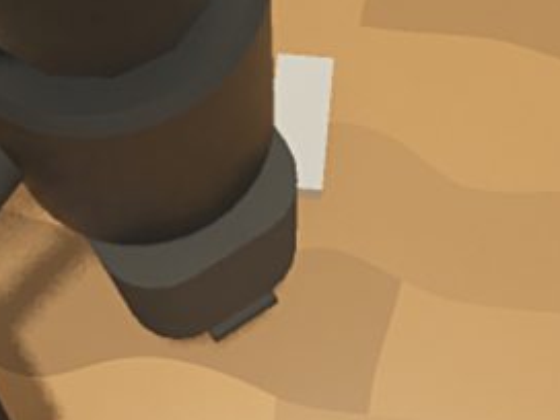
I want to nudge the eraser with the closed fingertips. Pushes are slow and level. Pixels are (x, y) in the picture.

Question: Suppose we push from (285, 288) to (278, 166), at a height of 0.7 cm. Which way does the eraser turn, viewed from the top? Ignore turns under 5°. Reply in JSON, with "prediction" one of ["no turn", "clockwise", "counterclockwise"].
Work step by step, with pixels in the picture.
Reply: In the picture, it goes mostly up.
The center of mass is at (299, 125).
The push's line passes left of the center of mass.
Pushing up, left of the center of mass, turns it clockwise.
Answer: {"prediction": "clockwise"}
